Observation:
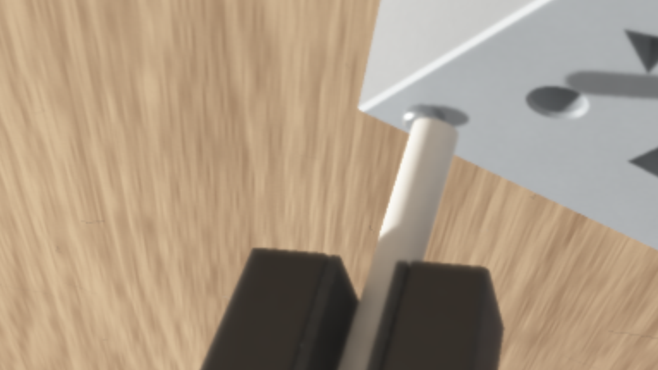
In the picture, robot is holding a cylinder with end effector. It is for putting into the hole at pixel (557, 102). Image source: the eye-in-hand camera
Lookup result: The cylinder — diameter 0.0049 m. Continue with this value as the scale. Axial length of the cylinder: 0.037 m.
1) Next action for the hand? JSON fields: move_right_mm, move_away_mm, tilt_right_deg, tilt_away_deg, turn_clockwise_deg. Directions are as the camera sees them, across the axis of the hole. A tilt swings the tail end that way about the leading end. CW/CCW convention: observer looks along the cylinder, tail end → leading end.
{"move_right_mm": 12.4, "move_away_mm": 2.5, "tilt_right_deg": 6, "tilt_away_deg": -1, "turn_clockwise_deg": 0}

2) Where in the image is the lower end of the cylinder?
(436, 130)

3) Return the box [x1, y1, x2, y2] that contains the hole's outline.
[530, 88, 584, 116]

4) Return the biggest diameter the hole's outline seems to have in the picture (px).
54 px

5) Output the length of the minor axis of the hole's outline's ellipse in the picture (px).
28 px

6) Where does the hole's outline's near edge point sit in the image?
(560, 89)

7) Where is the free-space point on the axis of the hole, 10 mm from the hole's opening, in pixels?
(547, 180)

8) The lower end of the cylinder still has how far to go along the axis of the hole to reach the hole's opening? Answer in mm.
7 mm

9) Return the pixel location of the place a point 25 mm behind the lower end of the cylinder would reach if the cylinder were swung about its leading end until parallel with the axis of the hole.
(397, 350)

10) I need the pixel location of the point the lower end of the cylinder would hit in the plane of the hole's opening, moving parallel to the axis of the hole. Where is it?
(446, 73)

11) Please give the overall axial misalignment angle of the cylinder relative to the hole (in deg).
6 degrees
